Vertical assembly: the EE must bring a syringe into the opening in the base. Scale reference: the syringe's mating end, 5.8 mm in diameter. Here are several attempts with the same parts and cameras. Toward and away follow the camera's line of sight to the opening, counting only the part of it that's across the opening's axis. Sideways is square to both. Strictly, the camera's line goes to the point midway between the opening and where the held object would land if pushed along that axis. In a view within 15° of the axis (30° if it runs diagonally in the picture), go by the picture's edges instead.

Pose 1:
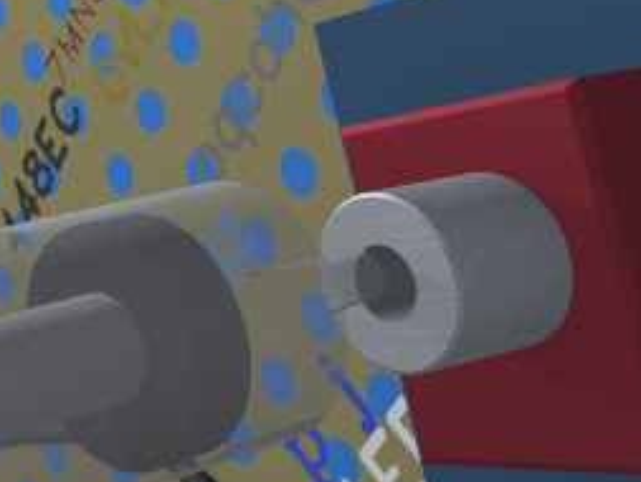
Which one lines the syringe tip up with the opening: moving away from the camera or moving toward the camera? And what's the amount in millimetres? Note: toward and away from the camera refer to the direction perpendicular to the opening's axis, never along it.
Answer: Toward, 1.8 mm
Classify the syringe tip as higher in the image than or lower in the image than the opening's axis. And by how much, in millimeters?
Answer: Higher, 1.2 mm

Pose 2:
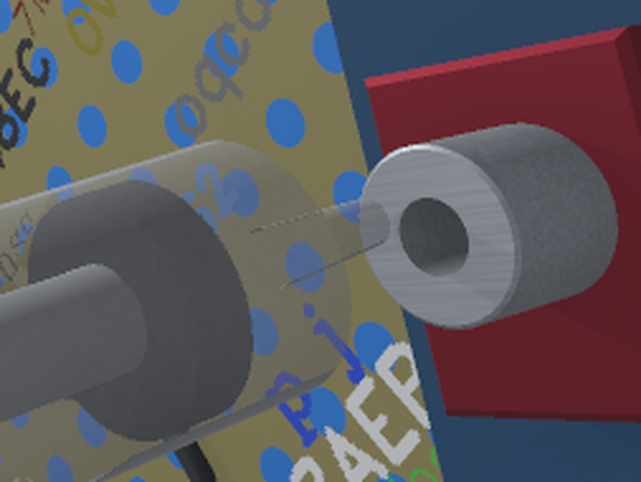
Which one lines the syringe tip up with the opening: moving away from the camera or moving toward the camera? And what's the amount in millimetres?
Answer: Toward, 4.3 mm
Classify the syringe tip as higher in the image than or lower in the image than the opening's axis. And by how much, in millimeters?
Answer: Higher, 2.8 mm

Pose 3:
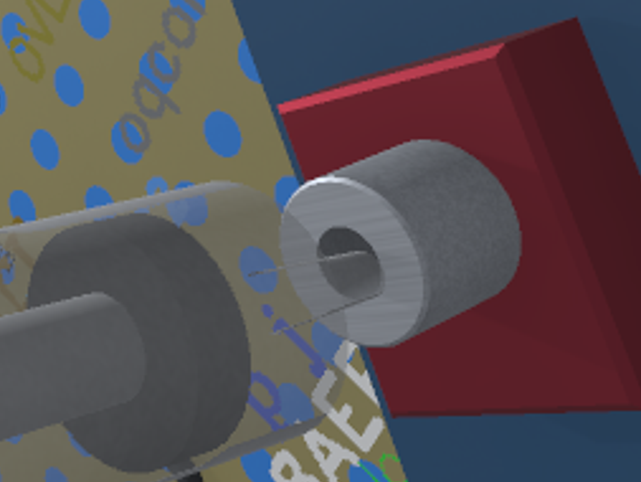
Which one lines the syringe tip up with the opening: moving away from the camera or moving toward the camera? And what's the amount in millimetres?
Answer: Away, 2.4 mm
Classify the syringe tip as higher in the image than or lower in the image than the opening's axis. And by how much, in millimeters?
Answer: Lower, 1.6 mm

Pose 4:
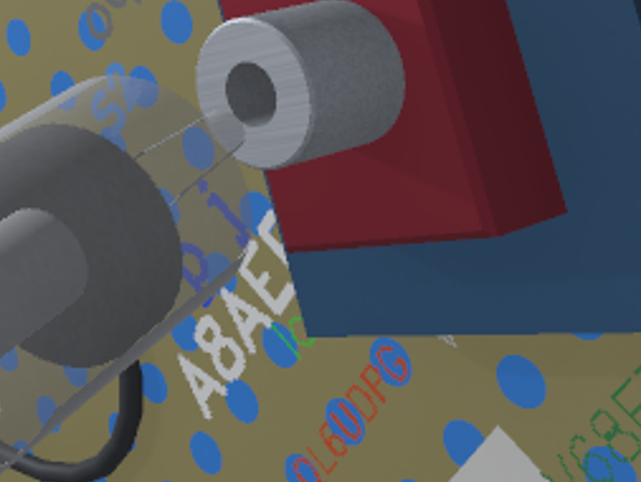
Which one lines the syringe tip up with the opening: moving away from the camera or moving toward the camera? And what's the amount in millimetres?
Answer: Away, 7.0 mm
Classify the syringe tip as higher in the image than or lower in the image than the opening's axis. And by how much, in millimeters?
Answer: Lower, 3.0 mm

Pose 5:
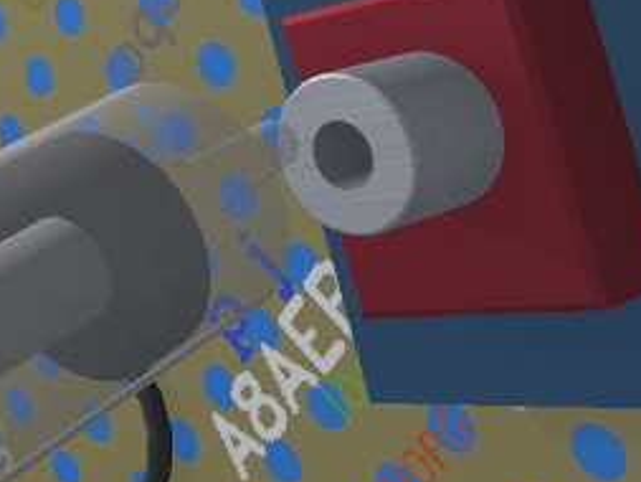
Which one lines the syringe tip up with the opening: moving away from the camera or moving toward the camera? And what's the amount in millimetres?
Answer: Away, 1.6 mm
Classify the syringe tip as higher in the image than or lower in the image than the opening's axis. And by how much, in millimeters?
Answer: Higher, 3.1 mm

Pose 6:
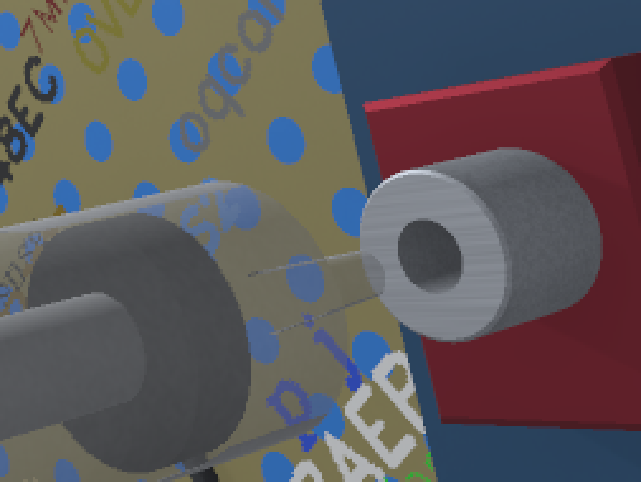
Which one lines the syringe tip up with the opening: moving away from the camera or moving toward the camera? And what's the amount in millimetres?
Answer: 0.0 mm
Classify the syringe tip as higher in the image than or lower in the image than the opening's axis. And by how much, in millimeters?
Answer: 0.0 mm

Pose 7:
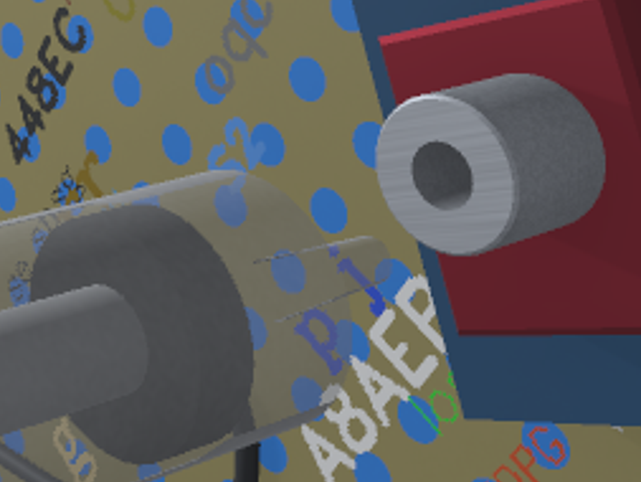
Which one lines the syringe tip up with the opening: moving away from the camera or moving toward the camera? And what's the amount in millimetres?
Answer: Away, 5.0 mm
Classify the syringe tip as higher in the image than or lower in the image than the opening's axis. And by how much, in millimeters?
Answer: Lower, 5.8 mm

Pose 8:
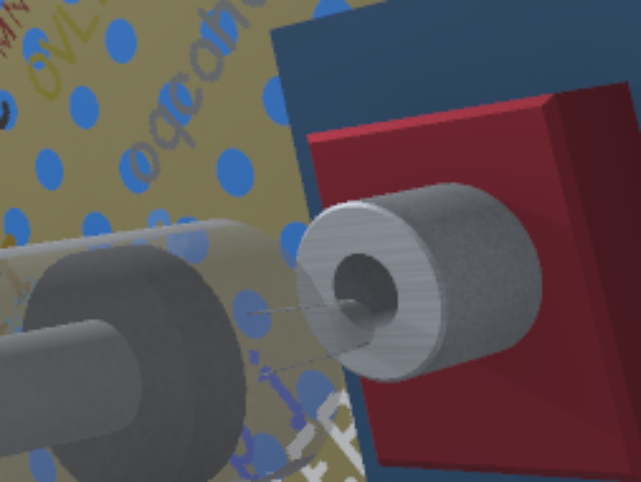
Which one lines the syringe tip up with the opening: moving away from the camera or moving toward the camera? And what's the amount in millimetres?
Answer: Toward, 2.3 mm
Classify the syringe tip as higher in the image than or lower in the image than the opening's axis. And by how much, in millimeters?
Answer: Lower, 2.6 mm
